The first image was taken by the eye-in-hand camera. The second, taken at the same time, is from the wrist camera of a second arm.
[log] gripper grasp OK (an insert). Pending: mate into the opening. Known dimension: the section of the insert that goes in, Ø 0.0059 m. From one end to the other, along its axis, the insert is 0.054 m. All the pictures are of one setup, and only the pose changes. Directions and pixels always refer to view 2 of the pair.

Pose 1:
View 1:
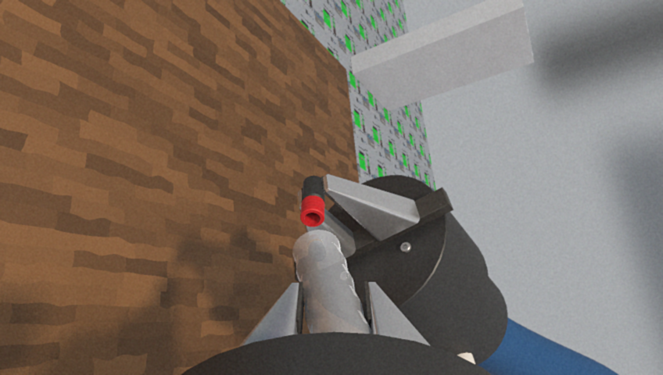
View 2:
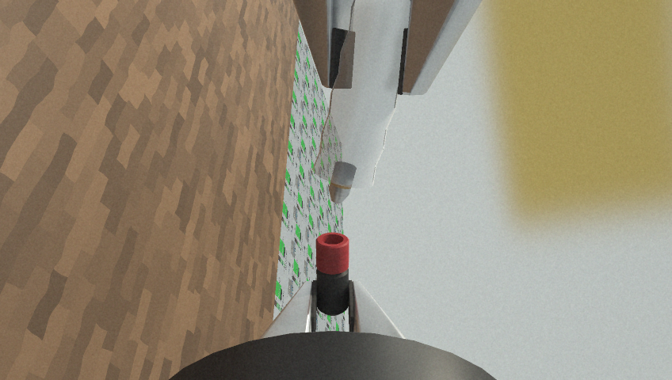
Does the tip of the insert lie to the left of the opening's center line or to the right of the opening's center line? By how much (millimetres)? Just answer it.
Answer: 1.1 mm right
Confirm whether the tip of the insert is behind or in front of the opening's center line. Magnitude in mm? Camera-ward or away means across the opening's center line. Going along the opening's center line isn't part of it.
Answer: 0.4 mm behind
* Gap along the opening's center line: 11.7 mm

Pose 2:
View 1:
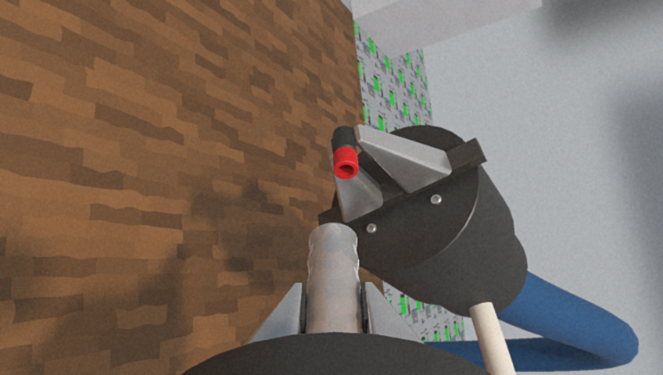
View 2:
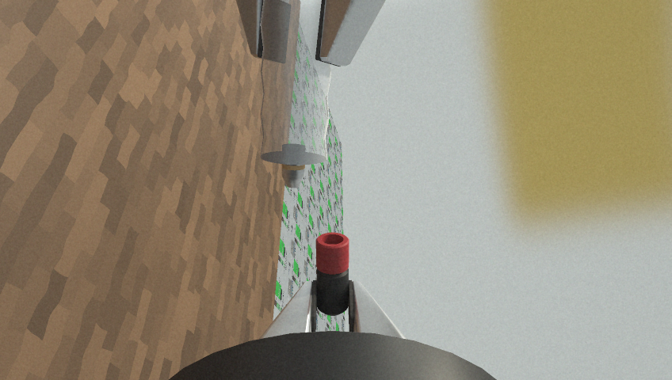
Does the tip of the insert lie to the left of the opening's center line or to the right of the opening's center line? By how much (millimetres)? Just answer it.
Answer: 10.6 mm left
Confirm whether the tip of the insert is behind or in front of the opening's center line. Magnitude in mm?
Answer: 5.3 mm in front
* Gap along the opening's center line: 18.3 mm

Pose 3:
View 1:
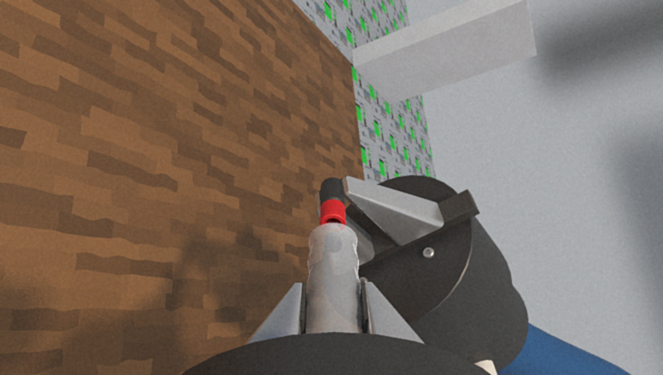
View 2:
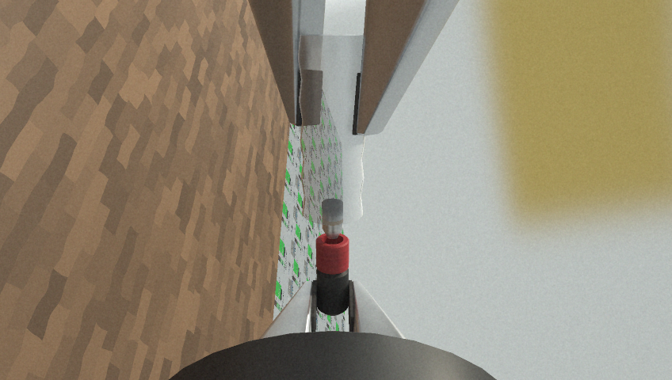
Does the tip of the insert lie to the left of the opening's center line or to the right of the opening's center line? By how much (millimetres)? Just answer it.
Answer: 0.0 mm
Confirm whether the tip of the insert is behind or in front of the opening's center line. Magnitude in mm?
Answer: 0.0 mm
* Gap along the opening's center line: 0.8 mm

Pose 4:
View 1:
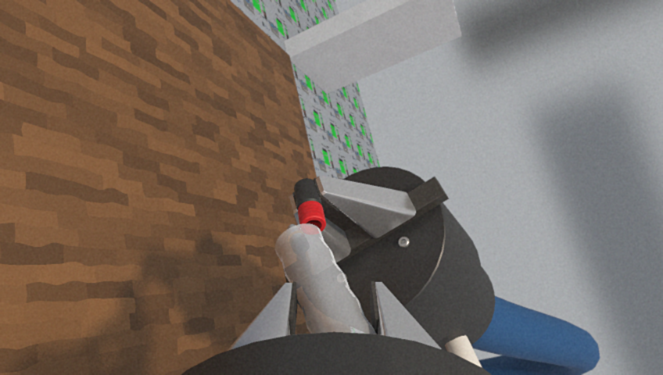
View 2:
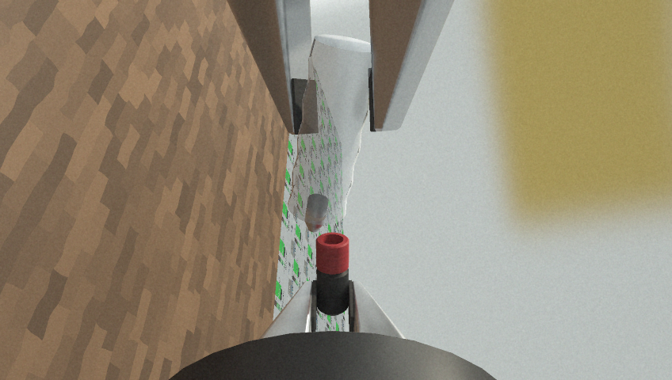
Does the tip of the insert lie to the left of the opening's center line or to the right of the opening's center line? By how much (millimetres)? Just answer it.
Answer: 5.7 mm left
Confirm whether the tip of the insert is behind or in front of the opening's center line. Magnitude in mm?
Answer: 5.7 mm behind
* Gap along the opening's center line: 0.5 mm

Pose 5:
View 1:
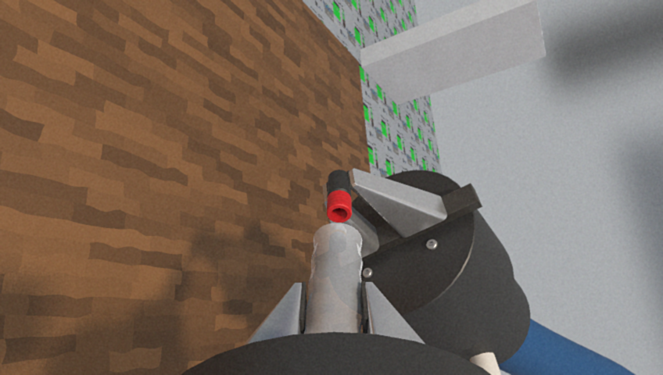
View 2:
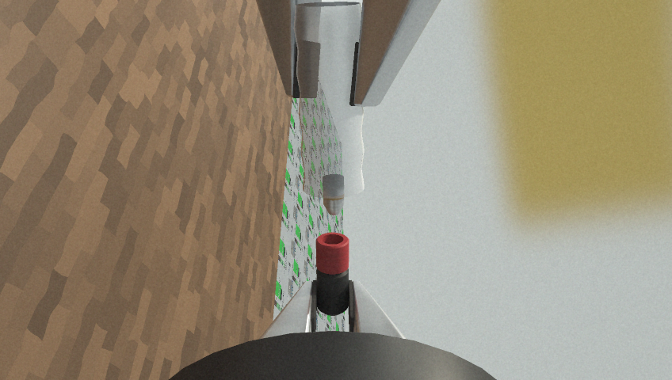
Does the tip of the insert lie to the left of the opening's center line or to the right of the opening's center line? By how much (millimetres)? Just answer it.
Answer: 0.5 mm right
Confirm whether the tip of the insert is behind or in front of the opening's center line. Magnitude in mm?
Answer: 1.1 mm behind
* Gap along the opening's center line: 7.7 mm
